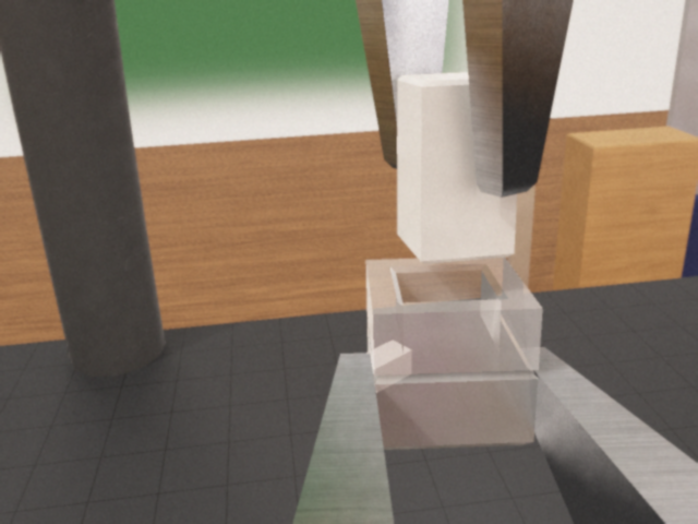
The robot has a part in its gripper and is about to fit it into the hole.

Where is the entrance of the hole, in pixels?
(445, 281)
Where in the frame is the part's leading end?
(452, 247)
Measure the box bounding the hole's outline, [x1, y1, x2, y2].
[395, 265, 501, 300]
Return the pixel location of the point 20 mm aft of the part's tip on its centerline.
(454, 147)
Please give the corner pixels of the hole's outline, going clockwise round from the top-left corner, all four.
(395, 268), (481, 265), (501, 297), (403, 300)
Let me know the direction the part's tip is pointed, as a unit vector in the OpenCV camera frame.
[0.03, 0.95, 0.32]
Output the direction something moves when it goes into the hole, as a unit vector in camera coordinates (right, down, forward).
[0.03, 0.95, 0.32]
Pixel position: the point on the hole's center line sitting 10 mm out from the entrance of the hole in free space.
(445, 235)
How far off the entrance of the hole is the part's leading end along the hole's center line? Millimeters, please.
8 mm
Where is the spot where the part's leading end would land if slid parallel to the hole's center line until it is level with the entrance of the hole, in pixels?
(452, 285)
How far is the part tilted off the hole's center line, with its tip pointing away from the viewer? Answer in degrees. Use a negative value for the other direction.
0
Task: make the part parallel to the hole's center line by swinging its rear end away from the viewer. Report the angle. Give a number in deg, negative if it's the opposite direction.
0
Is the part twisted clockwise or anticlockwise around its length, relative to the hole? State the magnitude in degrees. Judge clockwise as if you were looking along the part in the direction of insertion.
Anticlockwise, 9°
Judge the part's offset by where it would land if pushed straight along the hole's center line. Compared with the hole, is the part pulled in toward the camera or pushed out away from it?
Pulled in
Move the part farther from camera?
Yes
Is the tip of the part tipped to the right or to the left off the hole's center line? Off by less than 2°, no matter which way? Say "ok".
ok
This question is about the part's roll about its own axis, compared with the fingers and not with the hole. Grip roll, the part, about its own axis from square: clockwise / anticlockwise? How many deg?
Clockwise, 22°
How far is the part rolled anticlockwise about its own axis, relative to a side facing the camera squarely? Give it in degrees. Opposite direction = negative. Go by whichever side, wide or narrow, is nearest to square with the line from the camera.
18
